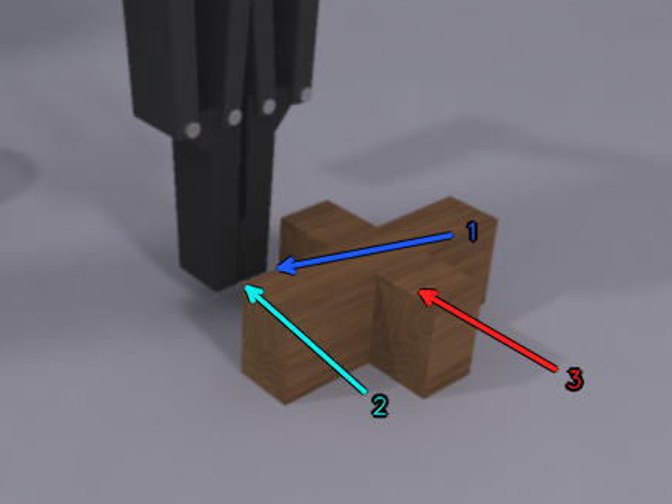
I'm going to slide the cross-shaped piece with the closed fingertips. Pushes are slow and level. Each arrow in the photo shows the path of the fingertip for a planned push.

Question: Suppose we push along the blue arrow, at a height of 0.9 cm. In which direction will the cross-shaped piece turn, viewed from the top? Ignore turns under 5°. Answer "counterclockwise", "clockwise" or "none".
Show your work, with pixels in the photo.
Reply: The push goes from (450, 235) to (280, 267).
In the photo, it goes mostly left.
The center of mass is at (372, 294). Projected to the push's height, it's at (371, 312).
The push's line passes above the center of mass.
Pushing left, above the center of mass, turns it counterclockwise.
Answer: counterclockwise
